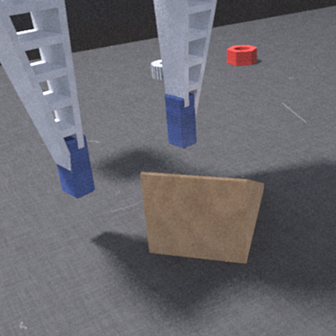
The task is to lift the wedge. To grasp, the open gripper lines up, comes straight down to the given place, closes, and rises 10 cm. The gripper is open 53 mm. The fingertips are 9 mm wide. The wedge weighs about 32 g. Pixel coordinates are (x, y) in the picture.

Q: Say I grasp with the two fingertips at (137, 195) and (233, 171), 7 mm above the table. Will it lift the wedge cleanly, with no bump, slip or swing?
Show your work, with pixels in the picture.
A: Way in: clear.
The fingers overlap it by 7 mm from their tips.
They meet a corner or a slope.
That's too steep for friction to hold.
Answer: No.
